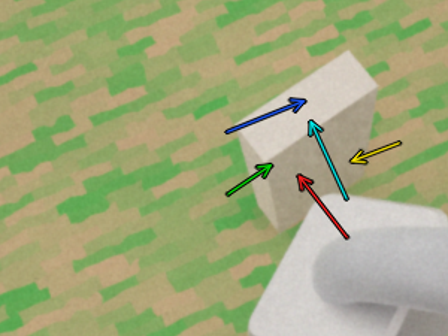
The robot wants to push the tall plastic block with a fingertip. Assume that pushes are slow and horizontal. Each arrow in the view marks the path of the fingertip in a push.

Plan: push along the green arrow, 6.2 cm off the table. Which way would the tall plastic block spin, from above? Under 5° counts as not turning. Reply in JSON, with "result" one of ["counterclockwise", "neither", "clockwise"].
{"result": "neither"}

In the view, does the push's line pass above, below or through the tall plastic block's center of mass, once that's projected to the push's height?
Through it

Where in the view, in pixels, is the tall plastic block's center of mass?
(309, 154)

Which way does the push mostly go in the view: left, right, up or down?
right

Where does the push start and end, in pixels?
From (227, 194) to (270, 165)
